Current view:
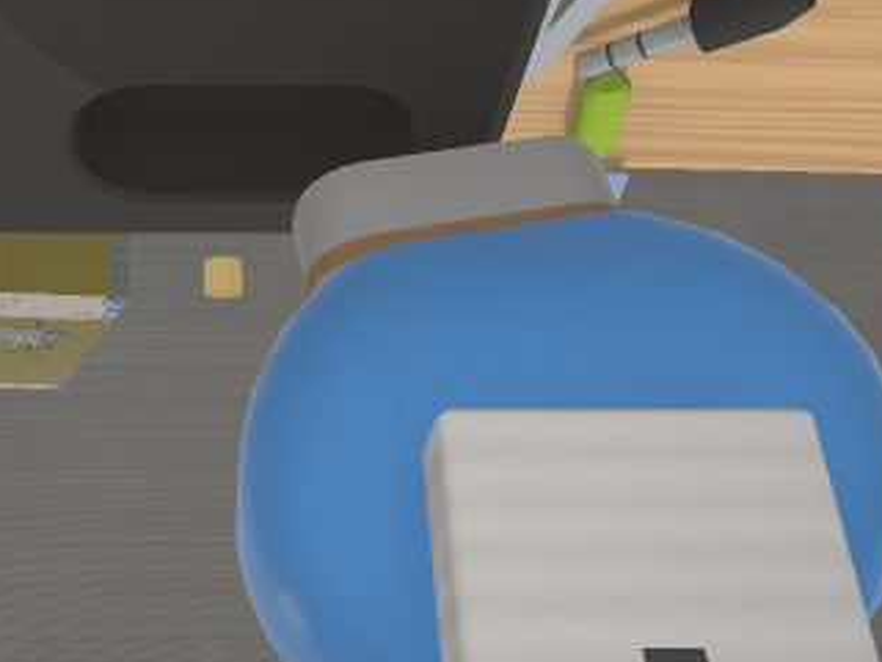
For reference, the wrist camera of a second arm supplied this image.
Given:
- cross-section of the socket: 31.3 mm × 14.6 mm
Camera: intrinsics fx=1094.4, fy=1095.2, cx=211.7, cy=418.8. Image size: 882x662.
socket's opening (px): (243, 148)
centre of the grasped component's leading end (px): (442, 185)
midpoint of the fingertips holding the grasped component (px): (524, 542)
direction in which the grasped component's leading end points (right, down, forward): [-0.17, -0.91, 0.39]
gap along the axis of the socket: 3.9 mm
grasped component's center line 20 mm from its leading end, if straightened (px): (465, 384)
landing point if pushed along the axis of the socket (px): (438, 150)
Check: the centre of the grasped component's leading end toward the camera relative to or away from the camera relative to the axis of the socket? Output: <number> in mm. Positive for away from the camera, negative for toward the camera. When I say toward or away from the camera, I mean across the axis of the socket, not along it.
+3.0
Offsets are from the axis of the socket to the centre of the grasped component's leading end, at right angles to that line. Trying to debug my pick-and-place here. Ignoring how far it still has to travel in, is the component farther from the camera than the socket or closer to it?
Farther
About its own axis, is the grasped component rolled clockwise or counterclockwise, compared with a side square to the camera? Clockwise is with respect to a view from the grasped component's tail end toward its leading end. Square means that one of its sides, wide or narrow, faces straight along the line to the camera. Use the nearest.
clockwise
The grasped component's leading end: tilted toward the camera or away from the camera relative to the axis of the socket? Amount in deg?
toward, 4.5°
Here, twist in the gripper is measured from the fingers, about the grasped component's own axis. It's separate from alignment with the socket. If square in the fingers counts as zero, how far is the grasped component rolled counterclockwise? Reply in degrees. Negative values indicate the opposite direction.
+0.3
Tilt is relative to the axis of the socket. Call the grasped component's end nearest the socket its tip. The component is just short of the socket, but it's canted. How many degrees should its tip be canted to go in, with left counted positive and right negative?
-9.5°
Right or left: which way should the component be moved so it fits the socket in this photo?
left
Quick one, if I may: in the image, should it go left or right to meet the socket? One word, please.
left
